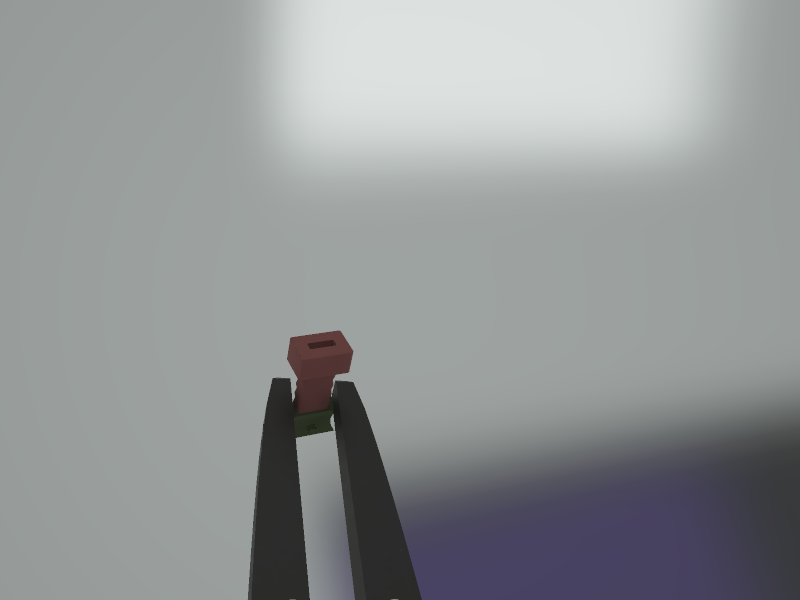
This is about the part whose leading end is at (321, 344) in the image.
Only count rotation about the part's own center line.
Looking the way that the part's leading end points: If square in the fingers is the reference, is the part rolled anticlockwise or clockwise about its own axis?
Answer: Clockwise
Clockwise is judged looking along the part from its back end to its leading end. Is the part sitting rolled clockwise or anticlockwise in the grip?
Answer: Clockwise
